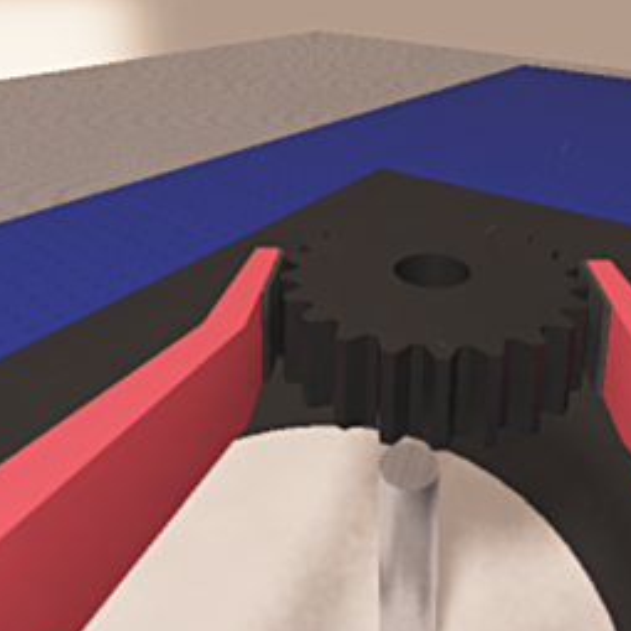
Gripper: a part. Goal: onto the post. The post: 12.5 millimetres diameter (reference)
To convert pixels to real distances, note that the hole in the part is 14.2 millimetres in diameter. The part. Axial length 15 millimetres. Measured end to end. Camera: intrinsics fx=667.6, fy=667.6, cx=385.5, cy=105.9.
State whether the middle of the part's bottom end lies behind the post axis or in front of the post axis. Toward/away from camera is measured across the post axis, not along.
in front

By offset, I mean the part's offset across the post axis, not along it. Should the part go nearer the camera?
No

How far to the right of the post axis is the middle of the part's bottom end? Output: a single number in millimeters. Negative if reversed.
3.6

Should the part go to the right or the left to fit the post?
It should go to the left.

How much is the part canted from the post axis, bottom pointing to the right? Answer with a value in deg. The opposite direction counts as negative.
-1

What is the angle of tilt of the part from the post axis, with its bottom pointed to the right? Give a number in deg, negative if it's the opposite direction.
-1

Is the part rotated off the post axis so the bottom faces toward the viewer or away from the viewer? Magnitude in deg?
2° toward

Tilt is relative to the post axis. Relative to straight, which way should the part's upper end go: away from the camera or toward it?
Its upper end should go toward the camera.
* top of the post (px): x=408, y=465
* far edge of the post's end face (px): x=409, y=443
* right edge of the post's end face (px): x=439, y=467
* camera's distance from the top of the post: 15.6 cm
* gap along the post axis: 30.1 mm
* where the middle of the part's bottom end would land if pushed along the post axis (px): x=426, y=478
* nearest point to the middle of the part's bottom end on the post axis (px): x=410, y=336
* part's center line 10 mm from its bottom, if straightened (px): x=430, y=298
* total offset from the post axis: 4.7 mm
